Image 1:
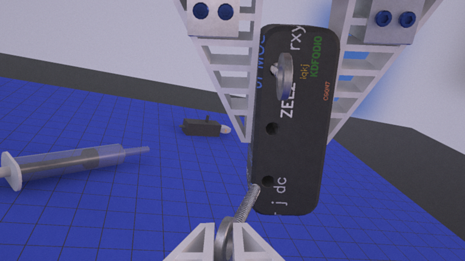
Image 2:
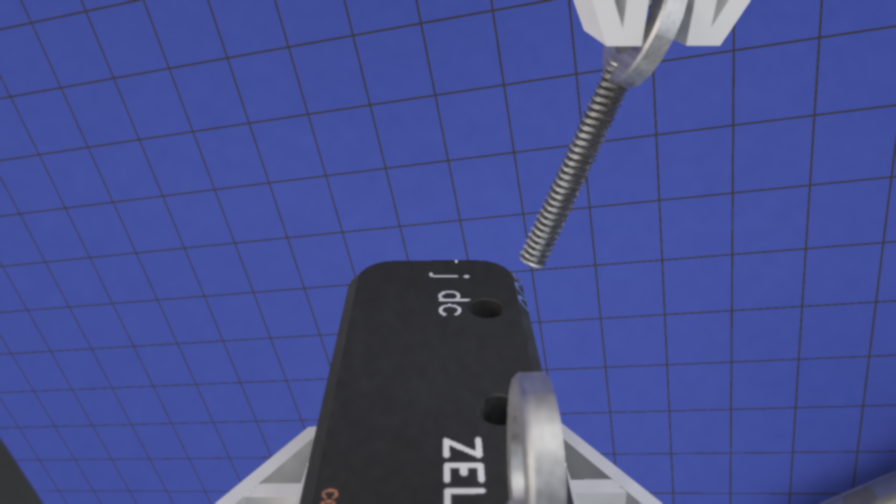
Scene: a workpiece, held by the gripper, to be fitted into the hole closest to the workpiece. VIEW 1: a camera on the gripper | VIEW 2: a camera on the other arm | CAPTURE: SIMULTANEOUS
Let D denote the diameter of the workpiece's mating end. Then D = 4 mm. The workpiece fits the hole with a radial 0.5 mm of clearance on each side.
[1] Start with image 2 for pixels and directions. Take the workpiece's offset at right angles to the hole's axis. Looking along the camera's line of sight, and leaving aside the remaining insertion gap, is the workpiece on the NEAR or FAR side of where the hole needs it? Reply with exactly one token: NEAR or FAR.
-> NEAR
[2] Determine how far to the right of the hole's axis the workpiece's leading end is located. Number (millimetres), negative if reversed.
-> 6.0
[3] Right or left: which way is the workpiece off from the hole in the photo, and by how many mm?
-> Right, 6.0 mm
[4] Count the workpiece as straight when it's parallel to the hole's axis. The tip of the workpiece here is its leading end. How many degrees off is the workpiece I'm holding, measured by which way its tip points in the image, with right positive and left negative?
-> -19°
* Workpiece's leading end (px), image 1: (255, 188)
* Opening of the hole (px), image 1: (268, 181)
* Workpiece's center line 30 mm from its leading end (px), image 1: (229, 237)
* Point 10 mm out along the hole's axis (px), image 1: (271, 194)
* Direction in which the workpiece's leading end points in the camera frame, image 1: [0.30, -0.30, 0.91]
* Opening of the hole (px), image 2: (486, 307)
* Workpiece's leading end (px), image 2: (531, 261)
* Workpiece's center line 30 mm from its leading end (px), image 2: (630, 49)
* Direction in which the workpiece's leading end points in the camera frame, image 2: [-0.33, 0.83, 0.45]
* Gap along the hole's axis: 8.7 mm
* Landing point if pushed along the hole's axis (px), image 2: (527, 313)
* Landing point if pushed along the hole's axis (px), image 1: (253, 177)
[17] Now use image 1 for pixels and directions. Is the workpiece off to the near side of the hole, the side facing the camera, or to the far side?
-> near
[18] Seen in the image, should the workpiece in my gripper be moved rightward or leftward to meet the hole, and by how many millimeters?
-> Rightward, 5.2 mm
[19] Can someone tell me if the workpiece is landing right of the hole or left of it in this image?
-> It's landing left of it.
